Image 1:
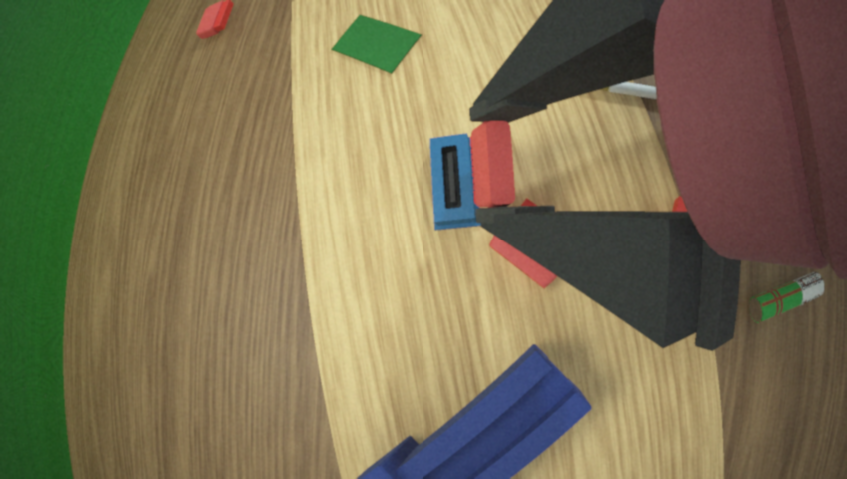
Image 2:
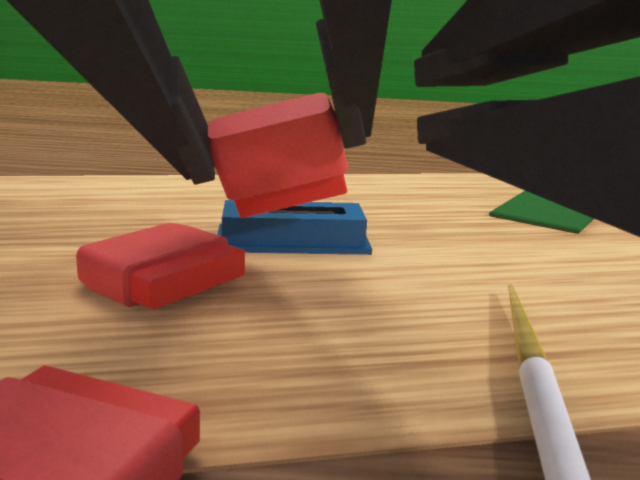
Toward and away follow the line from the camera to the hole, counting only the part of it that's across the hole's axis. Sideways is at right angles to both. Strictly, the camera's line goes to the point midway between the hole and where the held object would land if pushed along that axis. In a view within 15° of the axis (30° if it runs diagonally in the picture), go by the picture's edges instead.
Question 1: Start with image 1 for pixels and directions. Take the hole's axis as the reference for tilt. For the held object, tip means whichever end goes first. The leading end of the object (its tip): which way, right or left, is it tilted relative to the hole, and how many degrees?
Left, 15°
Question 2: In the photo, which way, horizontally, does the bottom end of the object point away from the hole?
Left
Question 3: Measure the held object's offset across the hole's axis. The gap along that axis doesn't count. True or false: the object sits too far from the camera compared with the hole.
False
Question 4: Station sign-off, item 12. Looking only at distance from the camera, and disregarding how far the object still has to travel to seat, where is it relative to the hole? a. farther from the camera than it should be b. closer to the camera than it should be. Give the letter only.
b
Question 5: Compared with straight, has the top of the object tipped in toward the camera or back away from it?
It has tipped 23 degrees in toward the camera.
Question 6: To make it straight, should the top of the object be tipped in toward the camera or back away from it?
It should be tipped 23 degrees back away from the camera.
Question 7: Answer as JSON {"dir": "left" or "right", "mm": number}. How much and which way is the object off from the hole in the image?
{"dir": "right", "mm": 14.7}
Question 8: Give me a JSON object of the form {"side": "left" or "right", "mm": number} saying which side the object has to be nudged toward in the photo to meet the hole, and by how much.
{"side": "left", "mm": 14.7}
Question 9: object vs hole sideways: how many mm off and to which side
14.7 mm, right
